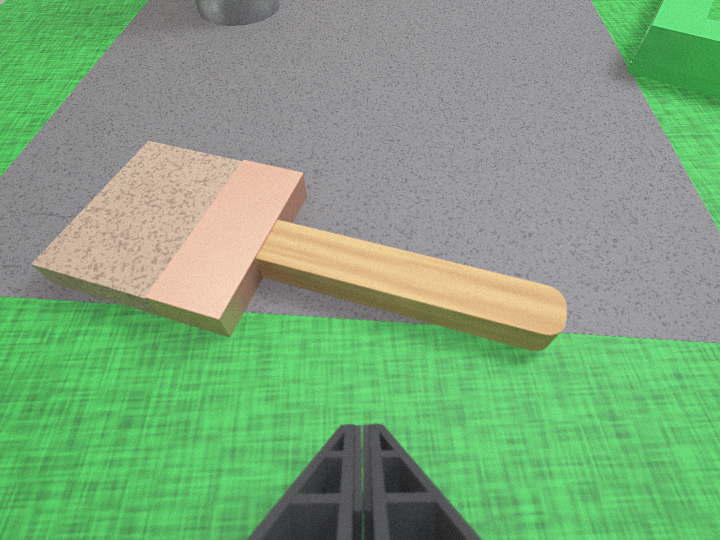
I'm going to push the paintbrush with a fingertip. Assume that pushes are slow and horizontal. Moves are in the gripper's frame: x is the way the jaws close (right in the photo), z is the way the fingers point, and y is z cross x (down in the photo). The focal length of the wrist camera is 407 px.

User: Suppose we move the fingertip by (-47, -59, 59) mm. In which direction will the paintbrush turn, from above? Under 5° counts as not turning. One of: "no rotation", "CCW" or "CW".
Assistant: no rotation

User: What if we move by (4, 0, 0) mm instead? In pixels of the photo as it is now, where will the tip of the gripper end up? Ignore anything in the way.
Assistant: (376, 454)

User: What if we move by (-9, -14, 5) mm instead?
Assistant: (327, 396)

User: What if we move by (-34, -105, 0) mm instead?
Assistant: (198, 17)

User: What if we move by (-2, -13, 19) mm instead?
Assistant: (356, 374)

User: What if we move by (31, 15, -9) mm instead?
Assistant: (486, 528)
